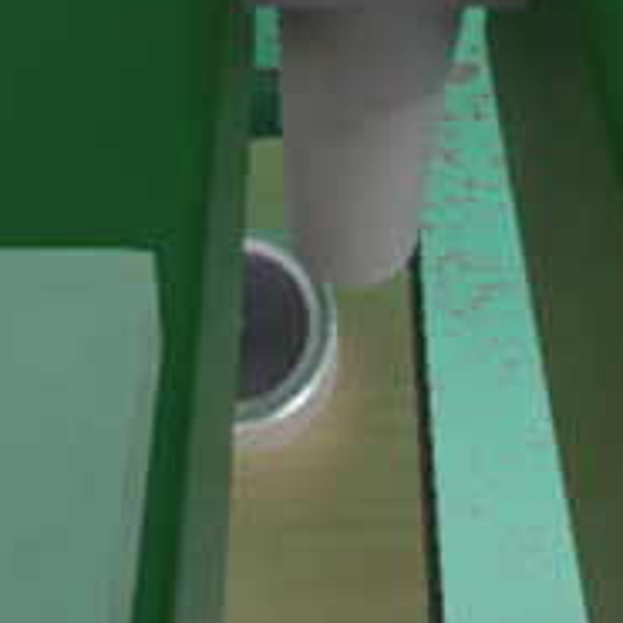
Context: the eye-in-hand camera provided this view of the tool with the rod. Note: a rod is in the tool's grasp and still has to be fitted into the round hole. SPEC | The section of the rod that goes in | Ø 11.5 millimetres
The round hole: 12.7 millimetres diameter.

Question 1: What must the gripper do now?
Swing the rod's tail end 2 degrees left, pivoting on its leading end. Shift the rod 11.4 mm left and 4.7 mm toward the camera. Then slide it straight in.

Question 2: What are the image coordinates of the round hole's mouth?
(236, 321)

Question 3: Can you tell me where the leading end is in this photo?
(353, 218)

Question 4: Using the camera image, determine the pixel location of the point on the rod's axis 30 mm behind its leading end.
(364, 70)

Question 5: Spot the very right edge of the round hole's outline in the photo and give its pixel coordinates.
(308, 306)

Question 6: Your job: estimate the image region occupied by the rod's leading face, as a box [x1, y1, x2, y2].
[286, 154, 419, 286]

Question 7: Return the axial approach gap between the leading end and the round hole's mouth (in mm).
6.3 mm

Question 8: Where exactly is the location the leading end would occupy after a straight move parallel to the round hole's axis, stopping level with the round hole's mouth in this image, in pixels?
(354, 242)
